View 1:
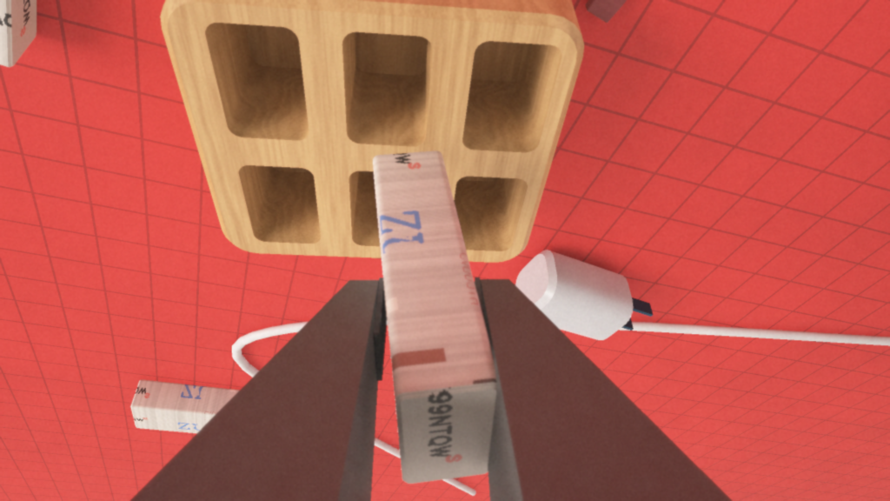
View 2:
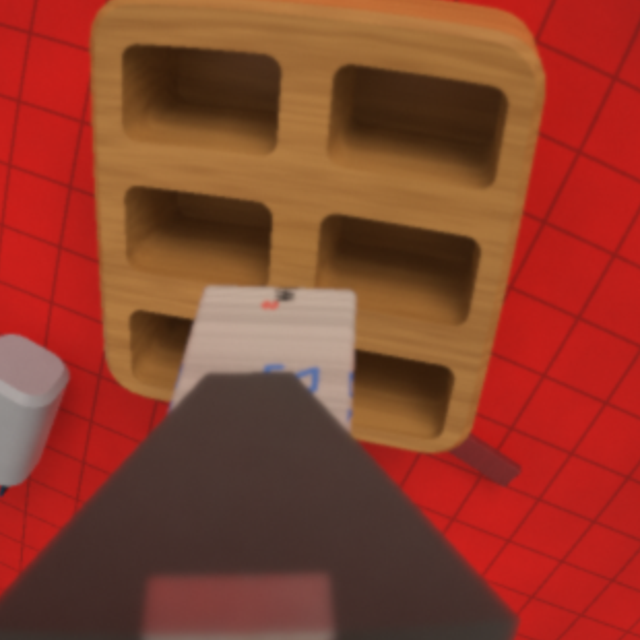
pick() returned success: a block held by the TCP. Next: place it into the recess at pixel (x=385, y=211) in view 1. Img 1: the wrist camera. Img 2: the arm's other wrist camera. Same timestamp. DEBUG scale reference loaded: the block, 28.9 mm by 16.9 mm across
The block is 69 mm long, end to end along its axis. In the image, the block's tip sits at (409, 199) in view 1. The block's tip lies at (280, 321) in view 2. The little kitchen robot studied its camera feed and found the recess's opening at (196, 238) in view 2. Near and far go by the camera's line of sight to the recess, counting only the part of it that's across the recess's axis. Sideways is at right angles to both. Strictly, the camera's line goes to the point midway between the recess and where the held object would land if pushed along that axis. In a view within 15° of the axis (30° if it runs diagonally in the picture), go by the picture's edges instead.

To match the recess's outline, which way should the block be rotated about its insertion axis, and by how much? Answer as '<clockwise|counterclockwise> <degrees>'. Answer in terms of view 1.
clockwise 4
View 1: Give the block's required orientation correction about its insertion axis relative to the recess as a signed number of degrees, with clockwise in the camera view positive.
4°
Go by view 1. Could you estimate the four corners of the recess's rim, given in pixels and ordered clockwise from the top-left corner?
(348, 170), (422, 173), (417, 248), (352, 245)
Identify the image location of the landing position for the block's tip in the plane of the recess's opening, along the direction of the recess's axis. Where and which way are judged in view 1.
(410, 155)
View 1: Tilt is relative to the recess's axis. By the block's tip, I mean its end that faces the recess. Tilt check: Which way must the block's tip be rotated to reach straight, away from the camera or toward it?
The tip must be rotated 9° toward the camera.
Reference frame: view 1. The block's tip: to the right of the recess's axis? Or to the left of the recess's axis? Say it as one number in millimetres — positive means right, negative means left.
6.5
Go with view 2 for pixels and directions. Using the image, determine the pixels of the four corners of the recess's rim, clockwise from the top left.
(123, 183), (273, 203), (268, 293), (126, 270)
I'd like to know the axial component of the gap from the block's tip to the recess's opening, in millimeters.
16.6
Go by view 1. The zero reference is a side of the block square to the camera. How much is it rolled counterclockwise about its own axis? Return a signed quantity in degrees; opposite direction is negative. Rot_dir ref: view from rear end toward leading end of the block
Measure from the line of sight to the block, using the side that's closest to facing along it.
-5
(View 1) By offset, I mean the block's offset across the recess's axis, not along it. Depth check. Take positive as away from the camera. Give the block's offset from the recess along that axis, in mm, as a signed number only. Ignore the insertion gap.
-23.1
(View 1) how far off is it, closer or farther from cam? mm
closer, 23.1 mm
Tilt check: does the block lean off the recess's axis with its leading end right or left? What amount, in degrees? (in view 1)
6 degrees left
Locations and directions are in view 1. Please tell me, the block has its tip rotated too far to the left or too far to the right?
Too far to the left.
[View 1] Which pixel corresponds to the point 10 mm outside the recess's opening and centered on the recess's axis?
(383, 236)
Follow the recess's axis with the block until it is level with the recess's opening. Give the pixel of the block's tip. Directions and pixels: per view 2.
(299, 282)
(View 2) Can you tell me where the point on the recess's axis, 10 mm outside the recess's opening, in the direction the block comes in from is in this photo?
(179, 258)
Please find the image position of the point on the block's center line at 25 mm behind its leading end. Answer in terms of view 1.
(420, 265)
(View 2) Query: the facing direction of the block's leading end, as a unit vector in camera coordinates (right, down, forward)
[0.10, -0.66, 0.74]
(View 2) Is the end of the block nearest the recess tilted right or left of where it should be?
left
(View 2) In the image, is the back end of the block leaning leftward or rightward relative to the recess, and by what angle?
Rightward, 11°
